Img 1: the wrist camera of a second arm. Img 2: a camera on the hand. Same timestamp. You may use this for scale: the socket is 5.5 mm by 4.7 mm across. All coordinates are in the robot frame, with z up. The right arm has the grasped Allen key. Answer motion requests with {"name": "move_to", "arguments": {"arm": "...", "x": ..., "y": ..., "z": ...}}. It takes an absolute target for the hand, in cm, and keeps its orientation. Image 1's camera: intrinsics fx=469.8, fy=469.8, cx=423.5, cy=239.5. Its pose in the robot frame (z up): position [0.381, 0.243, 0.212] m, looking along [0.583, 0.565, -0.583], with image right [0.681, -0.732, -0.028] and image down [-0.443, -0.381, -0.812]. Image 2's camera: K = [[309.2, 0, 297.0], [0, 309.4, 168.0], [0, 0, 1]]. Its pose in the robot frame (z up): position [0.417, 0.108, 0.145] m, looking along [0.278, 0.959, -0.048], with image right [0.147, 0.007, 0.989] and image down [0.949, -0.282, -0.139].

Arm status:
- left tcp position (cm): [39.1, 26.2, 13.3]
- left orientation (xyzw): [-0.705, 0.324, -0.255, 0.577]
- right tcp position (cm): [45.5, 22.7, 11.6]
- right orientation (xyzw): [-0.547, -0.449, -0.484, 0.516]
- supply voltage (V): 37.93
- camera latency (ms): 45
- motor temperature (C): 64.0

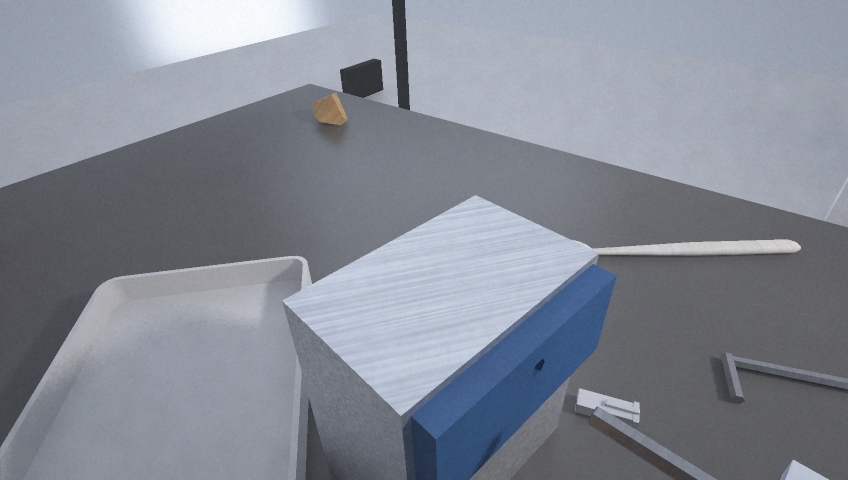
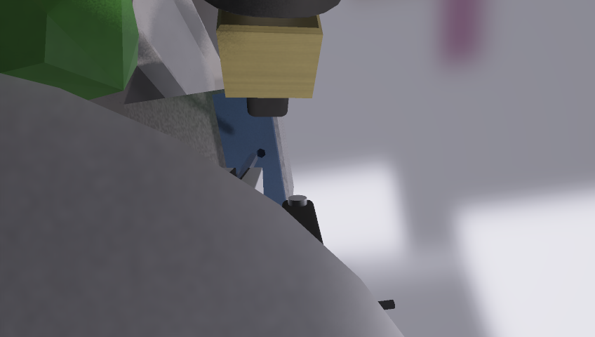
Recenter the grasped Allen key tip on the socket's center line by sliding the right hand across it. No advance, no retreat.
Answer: {"name": "move_to", "arguments": {"arm": "right", "x": 45.6, "y": 22.7, "z": 11.8}}
